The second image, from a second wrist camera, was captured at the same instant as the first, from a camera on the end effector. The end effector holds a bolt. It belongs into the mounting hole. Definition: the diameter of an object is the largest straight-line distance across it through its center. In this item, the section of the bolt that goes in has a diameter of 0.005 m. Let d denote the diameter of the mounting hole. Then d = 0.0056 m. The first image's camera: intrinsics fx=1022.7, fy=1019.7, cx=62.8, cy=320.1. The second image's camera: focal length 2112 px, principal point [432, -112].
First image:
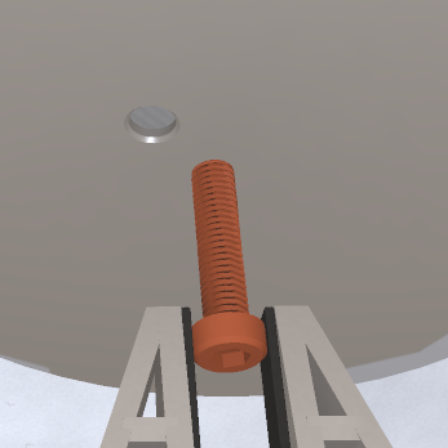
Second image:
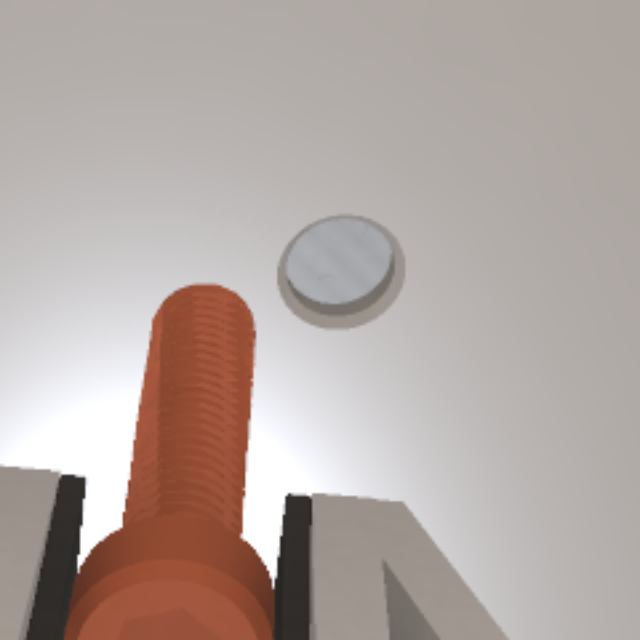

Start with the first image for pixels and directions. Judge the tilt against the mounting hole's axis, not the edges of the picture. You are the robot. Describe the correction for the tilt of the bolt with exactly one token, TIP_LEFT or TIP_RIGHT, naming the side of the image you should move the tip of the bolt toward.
TIP_RIGHT

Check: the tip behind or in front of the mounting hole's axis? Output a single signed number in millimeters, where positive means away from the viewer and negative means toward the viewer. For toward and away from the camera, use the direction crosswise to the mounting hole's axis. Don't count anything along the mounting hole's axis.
+1

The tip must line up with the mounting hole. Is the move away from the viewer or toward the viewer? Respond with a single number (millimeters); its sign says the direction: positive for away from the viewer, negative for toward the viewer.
-1

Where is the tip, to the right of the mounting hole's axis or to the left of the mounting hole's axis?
Right

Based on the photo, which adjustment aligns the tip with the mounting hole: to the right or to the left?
Left
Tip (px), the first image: [212, 172]
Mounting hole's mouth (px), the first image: [151, 124]
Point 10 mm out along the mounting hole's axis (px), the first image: [146, 192]
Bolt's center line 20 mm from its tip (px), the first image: [226, 323]
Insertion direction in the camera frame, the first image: [0.11, -0.86, 0.50]
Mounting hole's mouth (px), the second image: [341, 272]
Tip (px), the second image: [204, 327]
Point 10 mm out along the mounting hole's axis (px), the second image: [365, 378]
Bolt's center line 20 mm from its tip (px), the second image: [175, 588]
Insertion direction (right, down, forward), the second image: [-0.15, -0.32, 0.93]
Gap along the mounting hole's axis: 6 mm
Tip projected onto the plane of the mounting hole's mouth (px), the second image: [198, 263]
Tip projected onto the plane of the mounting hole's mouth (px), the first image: [214, 130]
